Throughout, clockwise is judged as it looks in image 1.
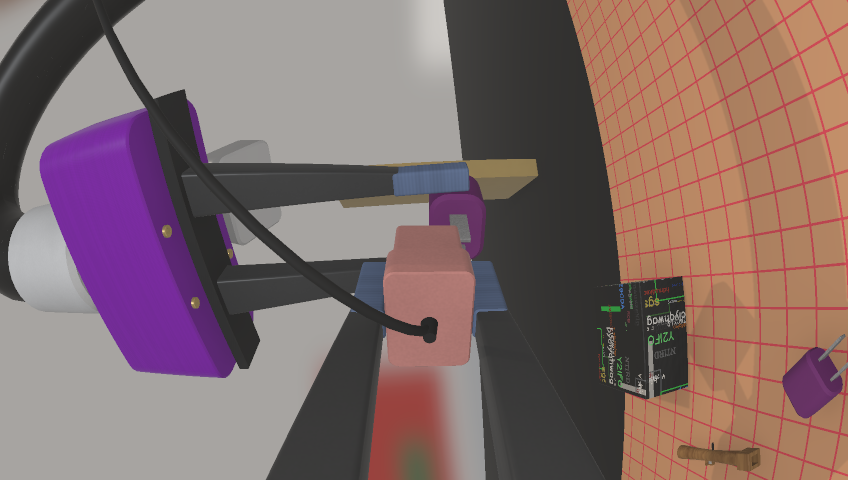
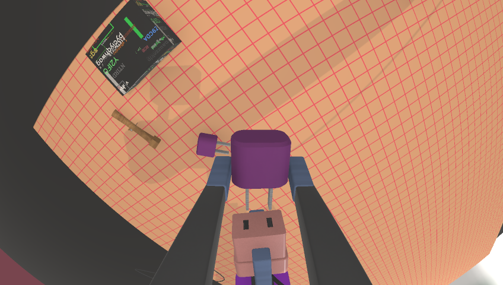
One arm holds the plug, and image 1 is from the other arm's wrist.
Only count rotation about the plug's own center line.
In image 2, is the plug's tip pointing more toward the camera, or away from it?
Away
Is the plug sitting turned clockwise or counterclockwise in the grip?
Clockwise
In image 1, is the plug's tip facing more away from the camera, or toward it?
Toward
